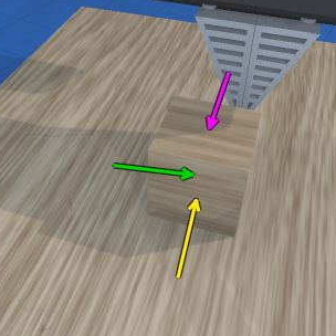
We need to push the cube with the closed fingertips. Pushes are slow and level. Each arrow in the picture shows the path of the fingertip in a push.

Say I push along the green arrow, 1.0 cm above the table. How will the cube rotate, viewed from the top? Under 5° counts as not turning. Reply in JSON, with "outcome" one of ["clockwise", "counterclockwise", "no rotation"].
{"outcome": "no rotation"}
